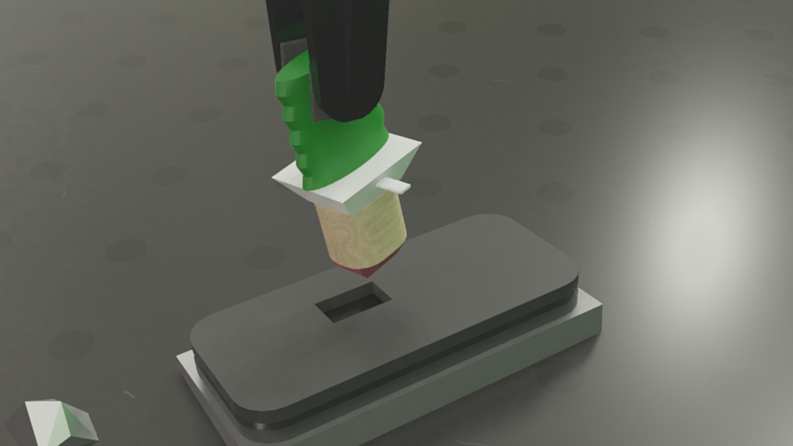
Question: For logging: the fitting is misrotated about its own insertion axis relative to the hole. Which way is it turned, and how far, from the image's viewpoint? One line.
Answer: counterclockwise 17 degrees

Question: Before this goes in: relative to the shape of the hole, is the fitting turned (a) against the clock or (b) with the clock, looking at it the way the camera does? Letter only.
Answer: a

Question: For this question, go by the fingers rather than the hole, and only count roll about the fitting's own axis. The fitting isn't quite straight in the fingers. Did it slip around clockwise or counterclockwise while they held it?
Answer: It slipped around counterclockwise, 17 degrees.

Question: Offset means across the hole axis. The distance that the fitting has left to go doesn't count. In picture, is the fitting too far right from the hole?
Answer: Yes

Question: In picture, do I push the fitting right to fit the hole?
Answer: No

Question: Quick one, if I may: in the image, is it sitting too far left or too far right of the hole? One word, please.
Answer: right

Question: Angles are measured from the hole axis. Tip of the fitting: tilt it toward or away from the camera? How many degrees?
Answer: Toward, 4°

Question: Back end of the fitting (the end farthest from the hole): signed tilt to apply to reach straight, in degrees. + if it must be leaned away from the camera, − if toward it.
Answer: 4°

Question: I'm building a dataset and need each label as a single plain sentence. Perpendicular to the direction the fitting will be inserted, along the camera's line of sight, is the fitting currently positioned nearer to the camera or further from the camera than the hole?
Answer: It is positioned further from the camera.

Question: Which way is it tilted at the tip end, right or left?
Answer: right

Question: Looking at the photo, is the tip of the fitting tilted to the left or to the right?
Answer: To the right.

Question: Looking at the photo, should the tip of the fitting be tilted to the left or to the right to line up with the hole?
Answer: To the left.
